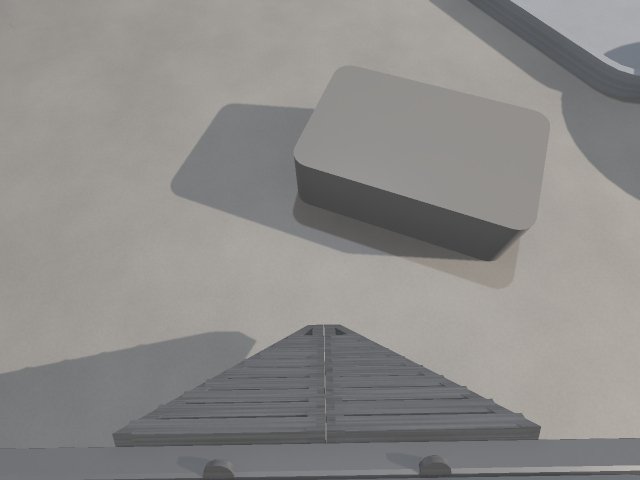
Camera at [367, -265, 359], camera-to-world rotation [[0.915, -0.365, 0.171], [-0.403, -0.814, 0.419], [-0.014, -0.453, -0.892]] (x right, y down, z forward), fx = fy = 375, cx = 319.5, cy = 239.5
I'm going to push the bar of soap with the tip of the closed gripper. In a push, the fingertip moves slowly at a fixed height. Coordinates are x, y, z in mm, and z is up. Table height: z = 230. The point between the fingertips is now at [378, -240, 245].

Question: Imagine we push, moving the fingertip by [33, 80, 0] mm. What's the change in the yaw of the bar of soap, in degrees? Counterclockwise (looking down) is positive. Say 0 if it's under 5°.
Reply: -34
